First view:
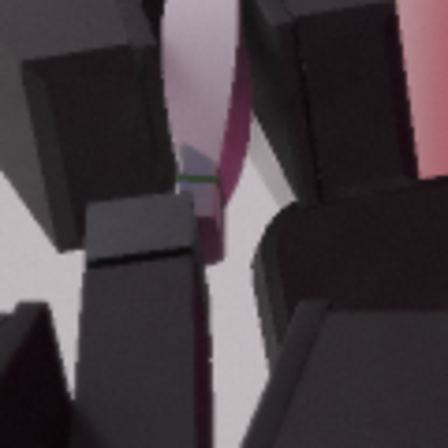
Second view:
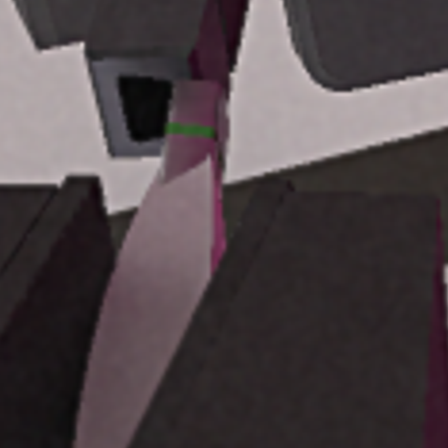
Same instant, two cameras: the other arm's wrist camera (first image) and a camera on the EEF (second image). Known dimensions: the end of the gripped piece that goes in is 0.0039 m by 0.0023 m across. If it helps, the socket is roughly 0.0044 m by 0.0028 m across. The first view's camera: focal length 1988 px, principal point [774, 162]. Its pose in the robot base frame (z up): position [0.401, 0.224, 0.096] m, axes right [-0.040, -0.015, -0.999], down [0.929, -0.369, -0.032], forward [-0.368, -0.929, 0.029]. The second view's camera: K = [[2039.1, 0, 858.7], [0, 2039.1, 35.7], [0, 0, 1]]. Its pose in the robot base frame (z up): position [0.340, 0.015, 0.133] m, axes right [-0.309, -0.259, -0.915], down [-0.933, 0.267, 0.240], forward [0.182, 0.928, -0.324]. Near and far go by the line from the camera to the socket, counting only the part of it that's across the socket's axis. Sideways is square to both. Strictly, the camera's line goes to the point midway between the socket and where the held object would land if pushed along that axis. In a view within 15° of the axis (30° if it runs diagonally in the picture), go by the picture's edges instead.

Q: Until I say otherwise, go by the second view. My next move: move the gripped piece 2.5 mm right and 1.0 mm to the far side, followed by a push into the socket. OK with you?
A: Not yet. That move goes the wrong way. Tilt the gripped piece's back end 3° left, pivoting on its tip. Shift the gripped piece 2.5 mm left and 1.0 mm to the far side. Then slide it straight in.
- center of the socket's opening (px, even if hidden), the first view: [150, 248]
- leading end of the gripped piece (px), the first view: [200, 242]
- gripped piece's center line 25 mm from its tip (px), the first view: [209, 38]
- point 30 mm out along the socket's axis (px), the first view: [154, 25]
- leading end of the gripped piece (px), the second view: [203, 106]
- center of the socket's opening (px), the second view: [150, 108]
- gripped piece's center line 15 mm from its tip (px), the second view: [172, 322]
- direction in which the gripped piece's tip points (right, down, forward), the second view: [-0.15, -0.62, 0.77]
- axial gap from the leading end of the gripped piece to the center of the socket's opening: 0.2 mm
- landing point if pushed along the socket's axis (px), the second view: [204, 103]
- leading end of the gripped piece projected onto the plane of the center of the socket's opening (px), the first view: [200, 244]
